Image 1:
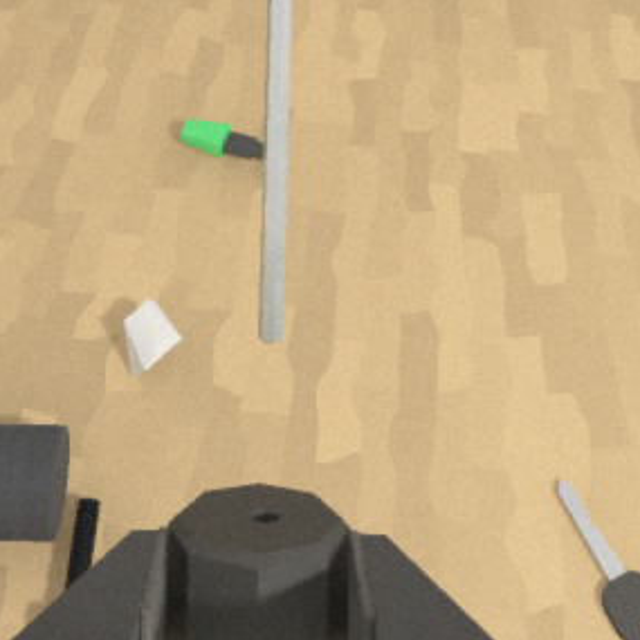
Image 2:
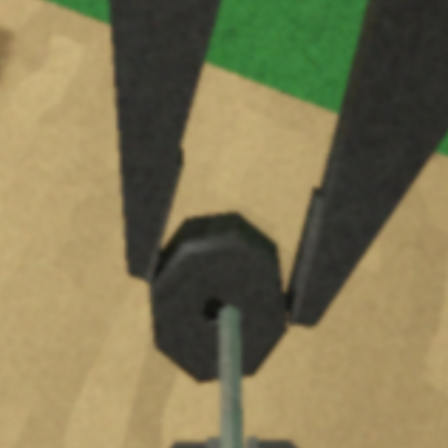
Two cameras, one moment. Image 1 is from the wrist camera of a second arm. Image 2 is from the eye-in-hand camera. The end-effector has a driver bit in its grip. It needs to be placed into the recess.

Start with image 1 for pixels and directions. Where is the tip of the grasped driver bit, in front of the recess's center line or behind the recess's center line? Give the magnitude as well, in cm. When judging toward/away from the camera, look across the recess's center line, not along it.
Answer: 0.87 cm in front
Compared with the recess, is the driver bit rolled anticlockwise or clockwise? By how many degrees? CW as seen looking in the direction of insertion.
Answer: Unclear from this view: probably between 2° anticlockwise and 34° anticlockwise. I'd look again from closer, or from another side.
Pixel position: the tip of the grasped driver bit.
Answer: (270, 340)
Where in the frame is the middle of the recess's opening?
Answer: (265, 515)
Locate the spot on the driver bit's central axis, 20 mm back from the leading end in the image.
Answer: (274, 183)
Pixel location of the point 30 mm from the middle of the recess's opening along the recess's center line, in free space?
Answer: (271, 284)
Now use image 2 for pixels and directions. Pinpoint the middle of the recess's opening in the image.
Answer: (213, 310)
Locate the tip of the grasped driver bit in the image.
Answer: (229, 316)
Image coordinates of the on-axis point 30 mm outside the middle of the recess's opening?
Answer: (212, 391)
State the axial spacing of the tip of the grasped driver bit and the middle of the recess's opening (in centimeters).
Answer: 2.46
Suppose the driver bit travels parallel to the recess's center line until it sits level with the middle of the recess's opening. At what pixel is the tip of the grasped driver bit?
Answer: (228, 259)
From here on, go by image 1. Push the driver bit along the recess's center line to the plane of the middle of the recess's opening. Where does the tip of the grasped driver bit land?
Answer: (264, 545)
